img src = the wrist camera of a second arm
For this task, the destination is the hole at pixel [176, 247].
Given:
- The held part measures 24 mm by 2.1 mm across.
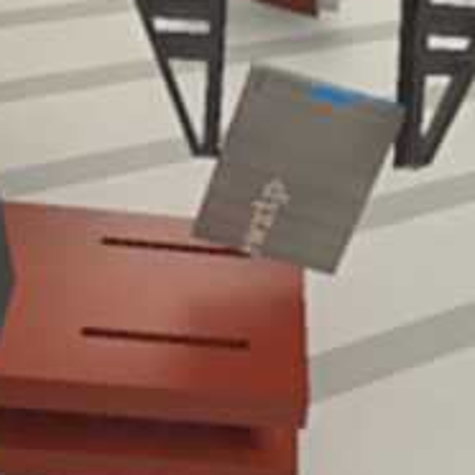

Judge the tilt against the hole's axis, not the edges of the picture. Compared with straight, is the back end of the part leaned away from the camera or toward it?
Toward the camera
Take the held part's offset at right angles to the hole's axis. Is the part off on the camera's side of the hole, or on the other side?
the camera's side
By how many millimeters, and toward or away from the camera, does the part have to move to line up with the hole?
5 mm away from the camera.
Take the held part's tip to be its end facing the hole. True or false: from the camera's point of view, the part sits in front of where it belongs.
True
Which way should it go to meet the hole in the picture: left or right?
Left
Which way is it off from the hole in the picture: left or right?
Right
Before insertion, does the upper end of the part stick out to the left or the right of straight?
right
